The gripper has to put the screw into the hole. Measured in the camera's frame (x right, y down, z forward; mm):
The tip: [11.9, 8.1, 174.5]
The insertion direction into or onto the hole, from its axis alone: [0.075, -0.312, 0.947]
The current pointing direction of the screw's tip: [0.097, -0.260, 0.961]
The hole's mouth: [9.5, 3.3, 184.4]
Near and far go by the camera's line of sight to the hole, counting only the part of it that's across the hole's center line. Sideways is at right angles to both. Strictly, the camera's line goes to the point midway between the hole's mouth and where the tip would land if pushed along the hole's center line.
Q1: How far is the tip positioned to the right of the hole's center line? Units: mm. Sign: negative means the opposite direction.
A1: 3.2

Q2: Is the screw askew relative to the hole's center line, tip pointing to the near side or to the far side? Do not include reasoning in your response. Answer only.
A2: far side

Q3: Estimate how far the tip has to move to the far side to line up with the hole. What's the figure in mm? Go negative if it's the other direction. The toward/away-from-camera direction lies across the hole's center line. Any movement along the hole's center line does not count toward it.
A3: -1.4

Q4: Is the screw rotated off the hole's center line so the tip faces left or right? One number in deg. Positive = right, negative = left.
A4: 1
